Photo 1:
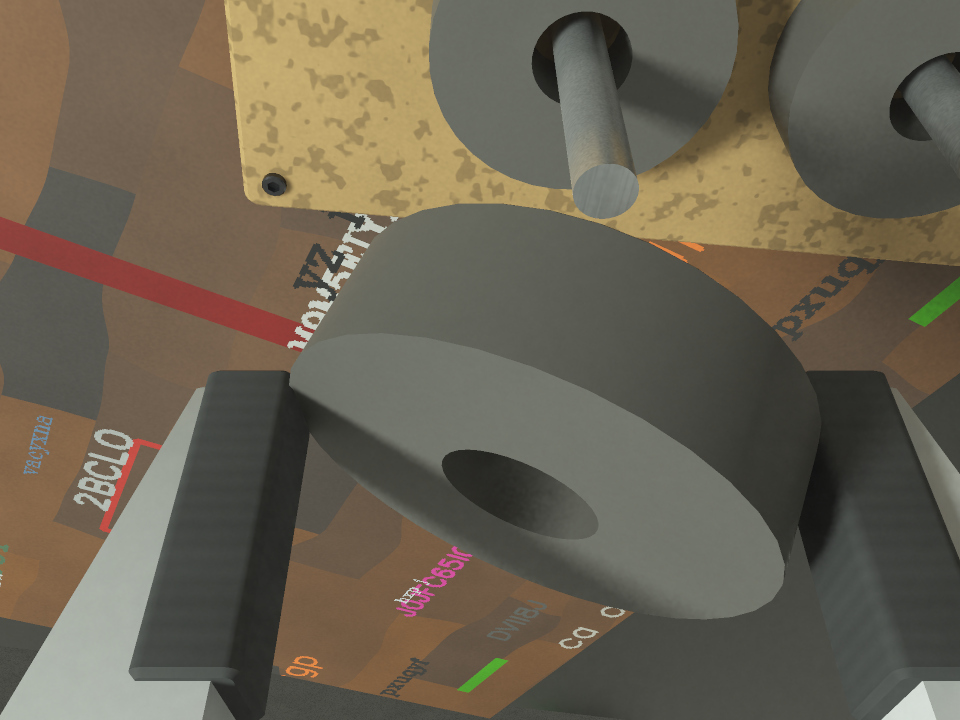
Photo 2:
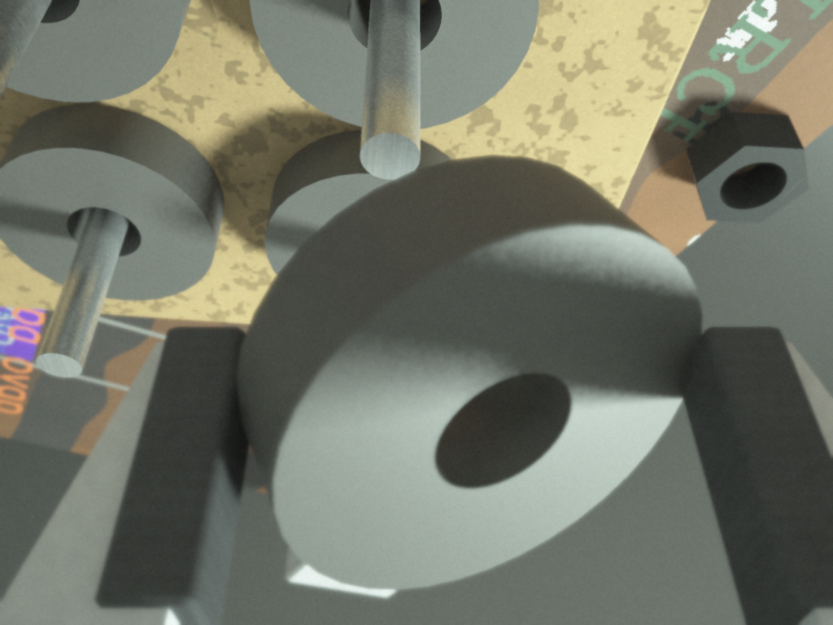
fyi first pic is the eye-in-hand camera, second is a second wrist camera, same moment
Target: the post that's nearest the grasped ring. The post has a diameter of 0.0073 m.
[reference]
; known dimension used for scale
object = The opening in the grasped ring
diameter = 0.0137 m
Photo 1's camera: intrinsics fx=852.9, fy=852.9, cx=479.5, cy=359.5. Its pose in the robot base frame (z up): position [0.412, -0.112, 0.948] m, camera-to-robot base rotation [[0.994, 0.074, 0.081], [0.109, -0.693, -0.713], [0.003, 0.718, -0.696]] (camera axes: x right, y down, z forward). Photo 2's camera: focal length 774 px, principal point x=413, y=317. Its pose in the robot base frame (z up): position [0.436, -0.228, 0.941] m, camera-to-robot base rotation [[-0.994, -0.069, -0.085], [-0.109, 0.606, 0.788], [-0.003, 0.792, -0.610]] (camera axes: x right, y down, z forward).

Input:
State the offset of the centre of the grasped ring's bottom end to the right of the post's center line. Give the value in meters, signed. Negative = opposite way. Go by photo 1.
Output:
-0.006
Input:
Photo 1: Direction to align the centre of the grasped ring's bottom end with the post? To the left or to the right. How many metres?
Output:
right, 0.006 m
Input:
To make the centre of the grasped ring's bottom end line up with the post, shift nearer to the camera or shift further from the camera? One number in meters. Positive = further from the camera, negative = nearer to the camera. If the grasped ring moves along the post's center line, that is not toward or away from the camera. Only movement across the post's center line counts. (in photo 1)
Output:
+0.001
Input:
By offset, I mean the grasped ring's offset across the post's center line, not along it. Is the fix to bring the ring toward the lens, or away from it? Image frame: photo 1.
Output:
Away from the lens, 1 mm.
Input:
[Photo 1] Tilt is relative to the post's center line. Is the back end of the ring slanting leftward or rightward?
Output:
It slants leftward.
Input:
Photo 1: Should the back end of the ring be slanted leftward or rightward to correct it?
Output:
It should be slanted rightward.
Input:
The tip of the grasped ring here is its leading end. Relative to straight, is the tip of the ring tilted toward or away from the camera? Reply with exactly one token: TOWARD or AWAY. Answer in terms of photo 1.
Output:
TOWARD
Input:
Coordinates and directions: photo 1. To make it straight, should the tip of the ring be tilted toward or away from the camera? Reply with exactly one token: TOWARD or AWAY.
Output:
AWAY
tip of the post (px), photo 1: x=605, y=192
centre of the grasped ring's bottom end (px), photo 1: x=571, y=375
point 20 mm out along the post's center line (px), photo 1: x=628, y=314
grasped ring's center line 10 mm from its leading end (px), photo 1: x=529, y=471
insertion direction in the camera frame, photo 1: [0.00, -0.72, 0.70]
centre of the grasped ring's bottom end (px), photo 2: x=444, y=348
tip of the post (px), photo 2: x=390, y=157
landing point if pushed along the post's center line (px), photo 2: x=439, y=159
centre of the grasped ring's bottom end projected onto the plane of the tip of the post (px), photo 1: x=551, y=189
